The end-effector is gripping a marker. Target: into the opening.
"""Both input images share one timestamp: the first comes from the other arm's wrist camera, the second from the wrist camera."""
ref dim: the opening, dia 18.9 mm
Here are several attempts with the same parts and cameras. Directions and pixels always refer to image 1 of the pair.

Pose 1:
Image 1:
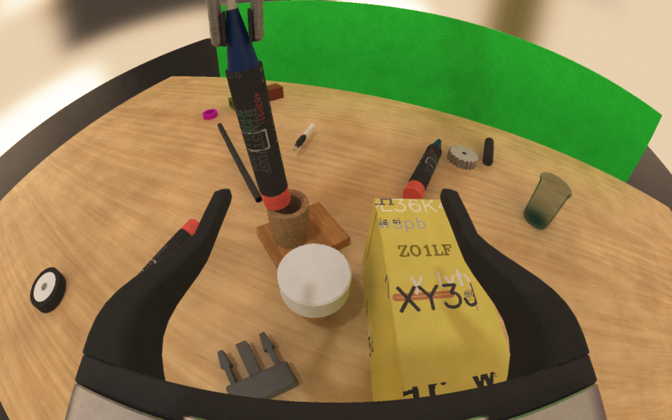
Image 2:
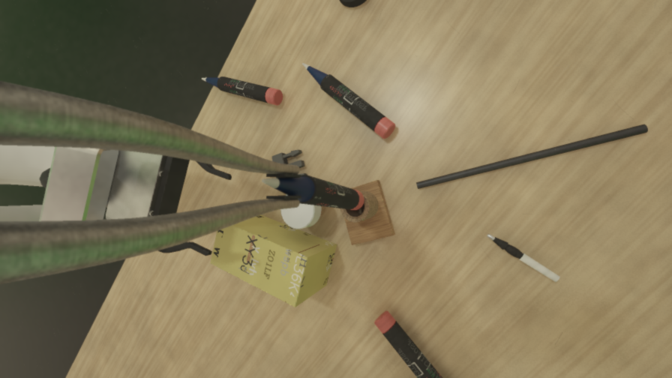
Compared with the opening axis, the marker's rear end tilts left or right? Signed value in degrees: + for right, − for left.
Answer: -6
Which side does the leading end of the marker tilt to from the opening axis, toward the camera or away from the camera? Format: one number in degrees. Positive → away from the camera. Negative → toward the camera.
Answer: +1
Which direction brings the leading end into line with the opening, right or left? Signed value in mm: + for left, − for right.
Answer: -6.3
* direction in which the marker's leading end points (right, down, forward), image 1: [0.06, 0.68, 0.73]

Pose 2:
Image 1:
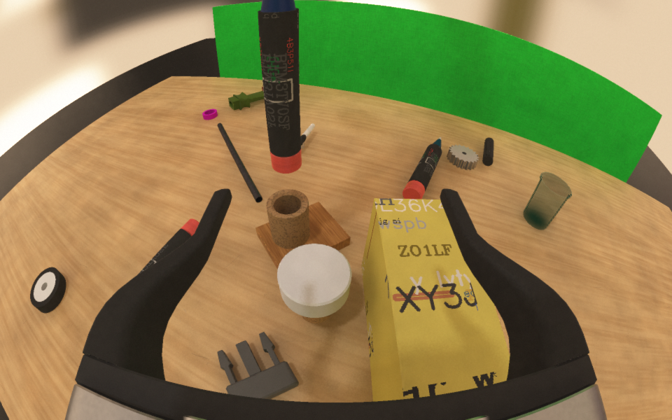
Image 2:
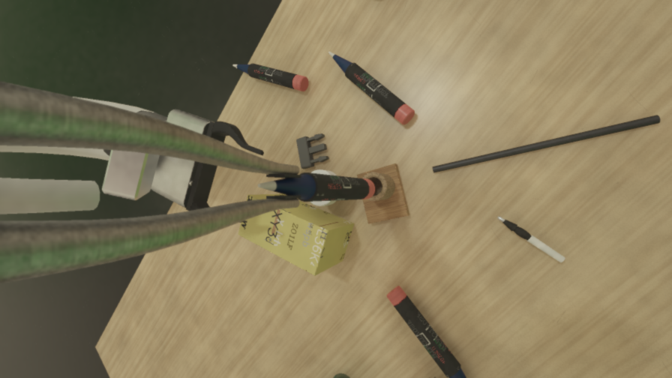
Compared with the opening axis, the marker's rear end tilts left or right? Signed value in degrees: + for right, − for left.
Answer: 0
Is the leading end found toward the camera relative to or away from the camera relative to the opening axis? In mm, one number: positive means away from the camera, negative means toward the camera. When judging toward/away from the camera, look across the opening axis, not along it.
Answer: +3.7
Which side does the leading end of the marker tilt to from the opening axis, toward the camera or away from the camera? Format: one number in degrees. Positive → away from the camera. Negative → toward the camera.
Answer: +4
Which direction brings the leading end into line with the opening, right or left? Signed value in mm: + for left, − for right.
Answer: +2.0
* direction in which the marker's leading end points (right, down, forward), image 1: [-0.05, 0.67, 0.74]

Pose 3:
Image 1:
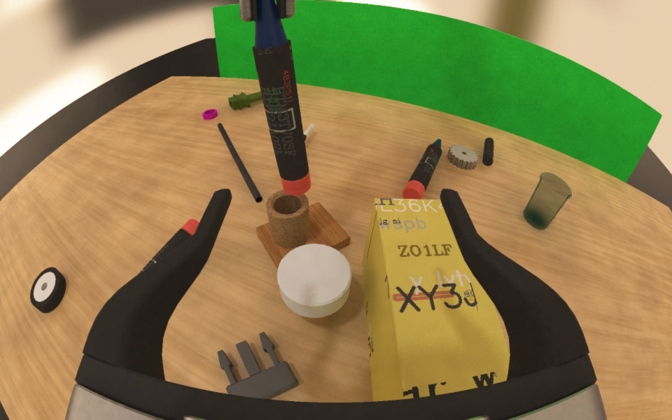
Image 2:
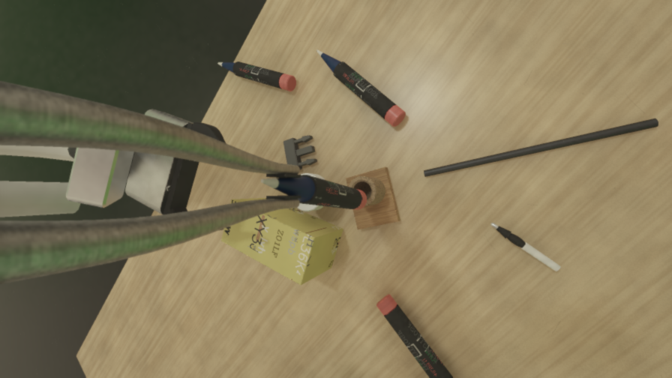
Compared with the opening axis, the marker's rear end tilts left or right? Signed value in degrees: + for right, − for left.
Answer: -6
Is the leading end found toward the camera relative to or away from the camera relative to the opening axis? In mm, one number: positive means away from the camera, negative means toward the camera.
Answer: +1.8
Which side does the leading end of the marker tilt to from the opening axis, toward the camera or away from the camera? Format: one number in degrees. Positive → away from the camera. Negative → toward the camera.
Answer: +1
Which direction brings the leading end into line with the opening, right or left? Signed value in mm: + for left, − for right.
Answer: +7.4
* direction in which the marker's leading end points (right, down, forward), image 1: [0.06, 0.68, 0.73]

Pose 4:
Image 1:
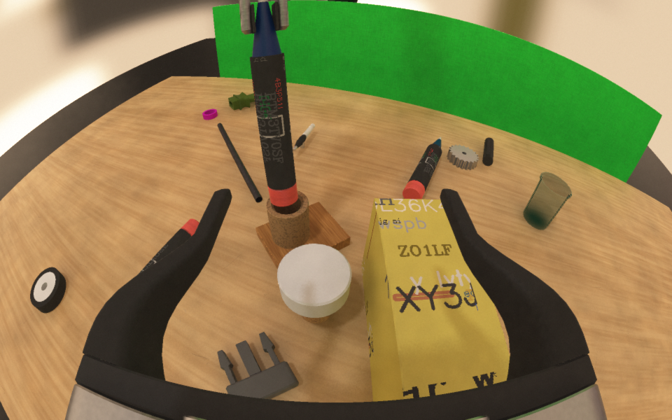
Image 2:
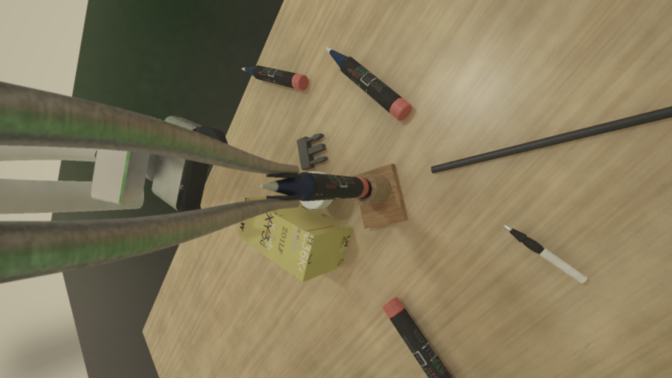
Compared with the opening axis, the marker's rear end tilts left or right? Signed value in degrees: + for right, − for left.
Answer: -2
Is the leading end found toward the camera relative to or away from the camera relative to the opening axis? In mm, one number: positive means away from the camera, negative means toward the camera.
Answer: -0.6
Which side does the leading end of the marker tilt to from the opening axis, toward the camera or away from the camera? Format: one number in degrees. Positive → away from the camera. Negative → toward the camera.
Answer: -9
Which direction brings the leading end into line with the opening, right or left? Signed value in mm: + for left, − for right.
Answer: -1.7
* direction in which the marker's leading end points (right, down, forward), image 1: [0.03, 0.81, 0.58]
